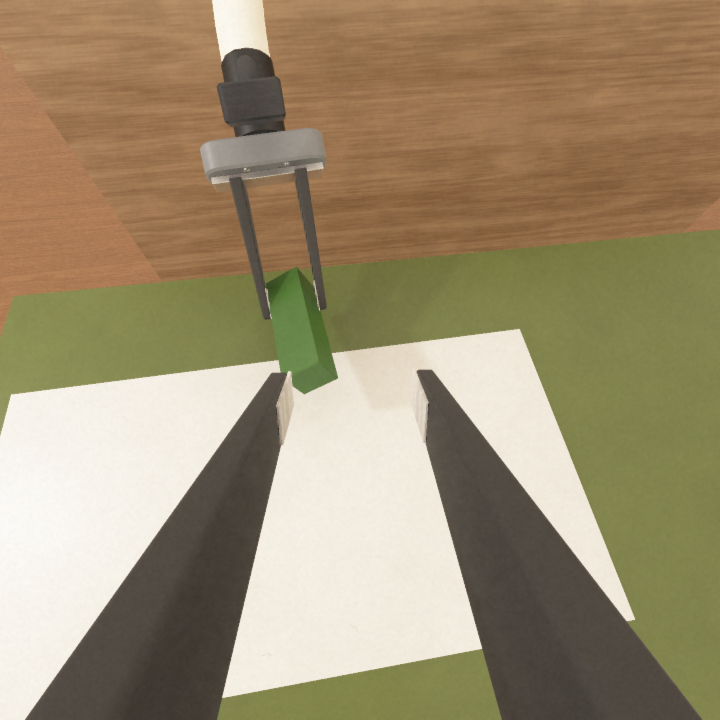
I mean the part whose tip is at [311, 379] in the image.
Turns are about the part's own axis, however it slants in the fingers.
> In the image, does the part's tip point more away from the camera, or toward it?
Toward

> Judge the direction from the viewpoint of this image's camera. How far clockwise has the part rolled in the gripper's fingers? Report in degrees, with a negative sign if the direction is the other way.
-24
